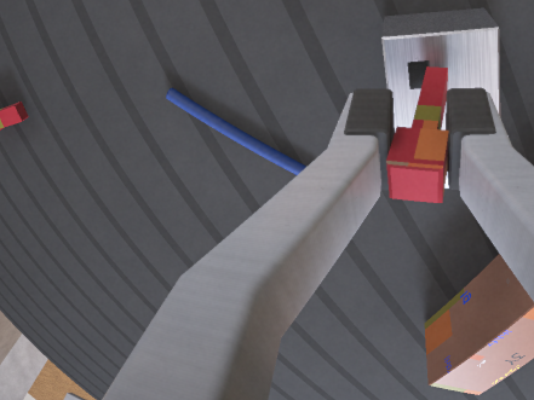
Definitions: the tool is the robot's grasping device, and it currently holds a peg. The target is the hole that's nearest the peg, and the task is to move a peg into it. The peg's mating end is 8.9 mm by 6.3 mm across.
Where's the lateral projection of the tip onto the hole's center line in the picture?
[419, 76]
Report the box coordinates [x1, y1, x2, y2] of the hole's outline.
[407, 60, 430, 89]
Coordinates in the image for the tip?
[437, 78]
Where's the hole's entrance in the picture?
[419, 75]
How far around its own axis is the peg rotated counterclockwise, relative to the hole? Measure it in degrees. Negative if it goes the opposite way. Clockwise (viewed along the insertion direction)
-4
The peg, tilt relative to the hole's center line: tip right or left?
Right
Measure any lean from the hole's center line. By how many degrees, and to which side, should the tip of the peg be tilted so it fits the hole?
12° to the left
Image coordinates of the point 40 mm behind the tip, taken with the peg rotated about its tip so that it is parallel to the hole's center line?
[451, 148]
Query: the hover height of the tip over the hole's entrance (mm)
1.4 mm
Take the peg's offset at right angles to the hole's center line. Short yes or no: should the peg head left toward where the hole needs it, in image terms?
Yes
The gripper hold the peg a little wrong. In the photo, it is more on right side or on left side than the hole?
Right side
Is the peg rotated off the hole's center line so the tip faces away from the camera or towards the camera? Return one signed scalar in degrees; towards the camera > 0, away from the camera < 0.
9
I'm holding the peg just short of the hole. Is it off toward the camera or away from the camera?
It's off away from the camera.
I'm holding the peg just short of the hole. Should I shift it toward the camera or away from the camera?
I should shift it toward the camera.
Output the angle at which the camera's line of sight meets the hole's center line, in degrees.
22°
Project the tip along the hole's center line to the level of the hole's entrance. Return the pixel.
[437, 77]
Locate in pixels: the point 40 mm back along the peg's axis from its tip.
[417, 171]
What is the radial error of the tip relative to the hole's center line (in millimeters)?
5.5 mm
